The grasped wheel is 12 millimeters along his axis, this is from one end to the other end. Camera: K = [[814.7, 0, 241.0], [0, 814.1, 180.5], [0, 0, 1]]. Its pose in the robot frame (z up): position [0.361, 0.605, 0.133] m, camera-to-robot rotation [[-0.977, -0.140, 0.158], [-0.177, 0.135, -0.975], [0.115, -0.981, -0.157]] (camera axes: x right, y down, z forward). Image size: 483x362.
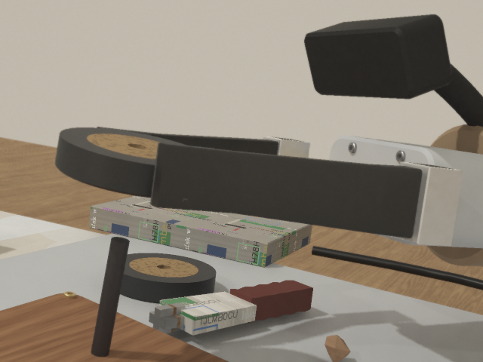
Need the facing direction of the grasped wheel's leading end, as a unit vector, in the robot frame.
[0.10, -0.03, -0.99]
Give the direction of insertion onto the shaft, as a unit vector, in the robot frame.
[0.10, -0.03, -0.99]
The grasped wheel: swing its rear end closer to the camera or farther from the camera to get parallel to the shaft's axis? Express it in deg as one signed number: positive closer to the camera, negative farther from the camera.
0.0
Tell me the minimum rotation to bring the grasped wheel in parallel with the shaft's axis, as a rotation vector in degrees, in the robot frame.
[0, 0, 0]
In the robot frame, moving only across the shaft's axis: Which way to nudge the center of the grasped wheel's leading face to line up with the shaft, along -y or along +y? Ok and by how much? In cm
-y, 0.01 cm
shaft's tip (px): [120, 239]
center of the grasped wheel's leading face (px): [132, 176]
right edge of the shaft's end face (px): [129, 241]
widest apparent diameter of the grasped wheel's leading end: 154 px
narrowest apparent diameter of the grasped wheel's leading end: 34 px
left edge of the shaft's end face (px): [111, 238]
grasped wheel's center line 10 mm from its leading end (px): [136, 151]
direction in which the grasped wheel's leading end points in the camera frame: [-0.20, 0.96, 0.20]
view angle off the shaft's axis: 72.6°
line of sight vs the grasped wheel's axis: 77.1°
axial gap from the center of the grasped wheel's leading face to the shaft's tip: 2.52 cm
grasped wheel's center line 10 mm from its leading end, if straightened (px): [136, 151]
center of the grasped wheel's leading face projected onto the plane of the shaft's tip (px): [120, 240]
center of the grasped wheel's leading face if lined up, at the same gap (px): [132, 176]
